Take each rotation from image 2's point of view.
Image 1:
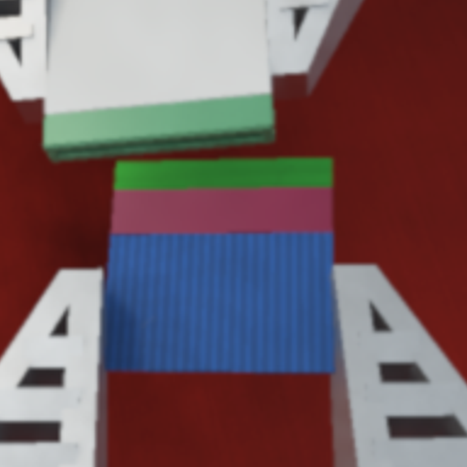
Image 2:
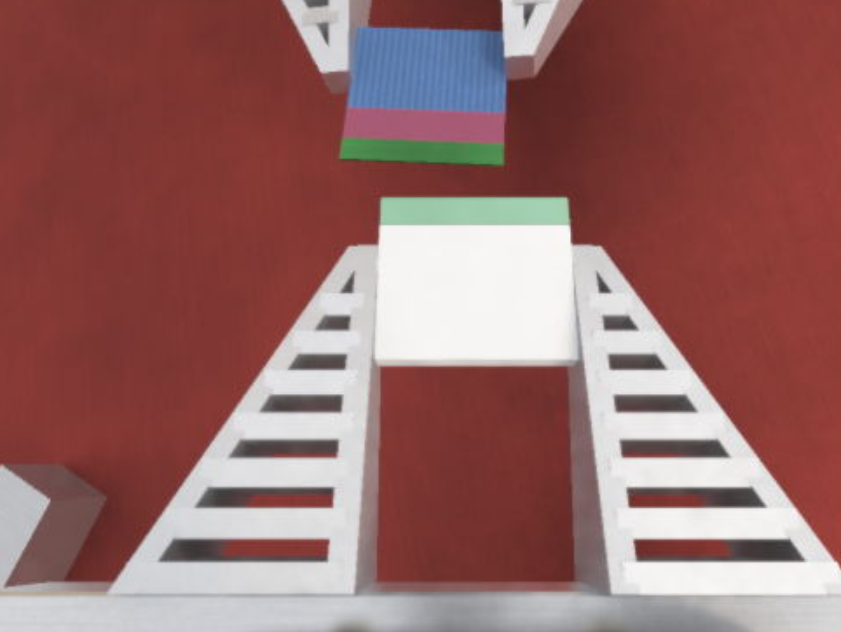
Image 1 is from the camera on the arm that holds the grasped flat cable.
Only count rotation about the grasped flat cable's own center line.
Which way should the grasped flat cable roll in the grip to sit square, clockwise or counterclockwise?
counterclockwise
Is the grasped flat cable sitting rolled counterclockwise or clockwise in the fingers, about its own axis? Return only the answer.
clockwise
